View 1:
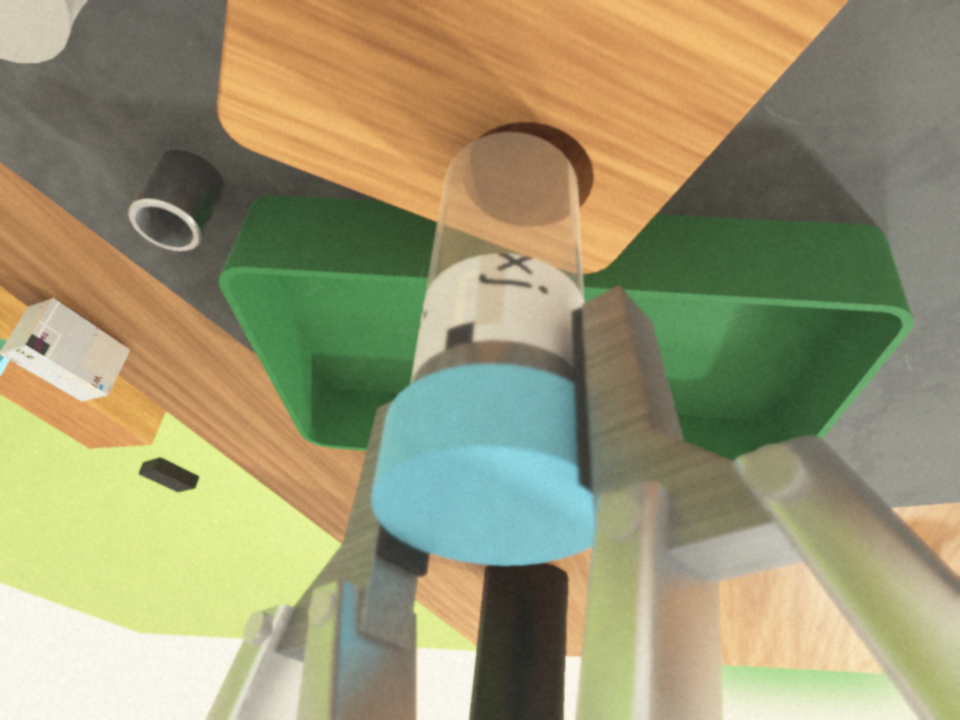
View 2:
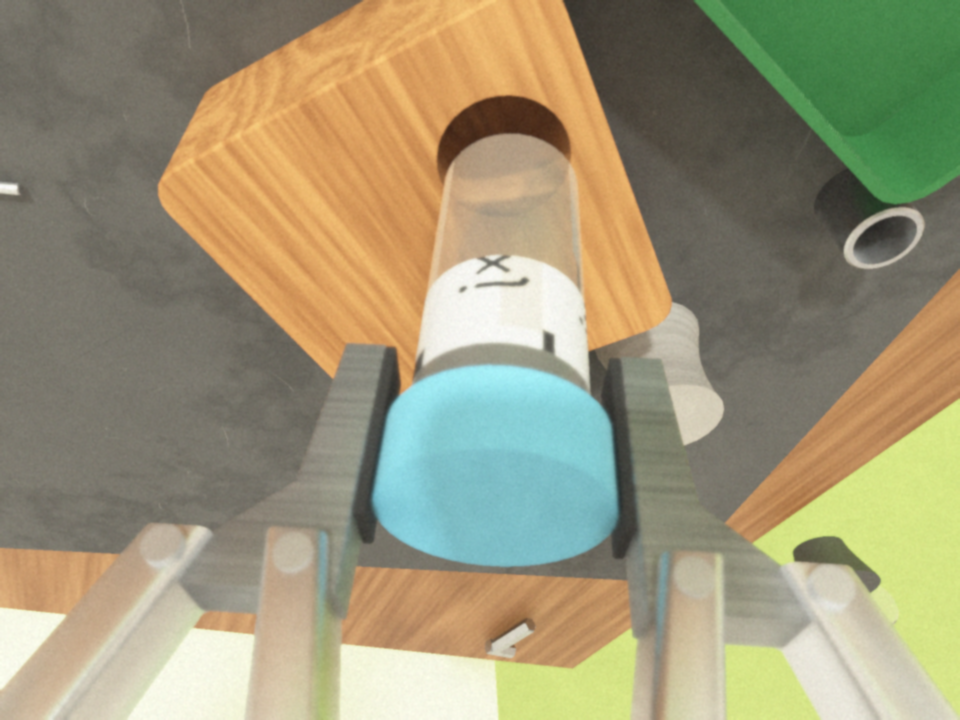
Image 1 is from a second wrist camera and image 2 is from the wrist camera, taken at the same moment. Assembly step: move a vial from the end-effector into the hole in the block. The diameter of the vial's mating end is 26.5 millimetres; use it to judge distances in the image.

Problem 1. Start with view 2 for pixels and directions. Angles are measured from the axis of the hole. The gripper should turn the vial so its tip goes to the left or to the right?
So the tip goes to the left.
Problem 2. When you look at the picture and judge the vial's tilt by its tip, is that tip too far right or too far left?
The tip is too far right.
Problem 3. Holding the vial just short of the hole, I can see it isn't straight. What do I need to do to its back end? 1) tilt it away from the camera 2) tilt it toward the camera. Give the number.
2
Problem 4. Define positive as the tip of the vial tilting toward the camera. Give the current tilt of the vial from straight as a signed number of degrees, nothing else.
2
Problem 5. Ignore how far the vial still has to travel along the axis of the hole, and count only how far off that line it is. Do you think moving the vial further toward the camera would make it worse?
No
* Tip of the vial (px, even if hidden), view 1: (510, 189)
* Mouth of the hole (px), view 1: (527, 178)
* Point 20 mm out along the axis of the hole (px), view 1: (519, 249)
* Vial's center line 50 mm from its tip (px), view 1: (499, 387)
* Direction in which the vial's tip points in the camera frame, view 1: [0.06, -0.76, 0.65]
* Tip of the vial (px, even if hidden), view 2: (510, 191)
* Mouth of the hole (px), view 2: (503, 160)
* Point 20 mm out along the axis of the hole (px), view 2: (511, 218)
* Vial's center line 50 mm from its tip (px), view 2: (500, 389)
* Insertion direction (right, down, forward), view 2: [-0.05, -0.73, 0.68]
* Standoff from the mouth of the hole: 6 mm
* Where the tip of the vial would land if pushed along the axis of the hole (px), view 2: (508, 175)
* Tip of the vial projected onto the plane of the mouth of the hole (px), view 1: (512, 170)
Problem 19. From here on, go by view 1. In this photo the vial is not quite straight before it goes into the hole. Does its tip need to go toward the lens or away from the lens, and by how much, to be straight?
Toward the lens, 6°
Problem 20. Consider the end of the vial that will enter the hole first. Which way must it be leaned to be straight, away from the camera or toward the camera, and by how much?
Toward the camera, 6°
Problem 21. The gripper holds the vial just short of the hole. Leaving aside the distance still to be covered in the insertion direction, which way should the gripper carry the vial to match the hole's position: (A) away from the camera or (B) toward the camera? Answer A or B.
A
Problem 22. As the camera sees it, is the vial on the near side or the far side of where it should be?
the near side
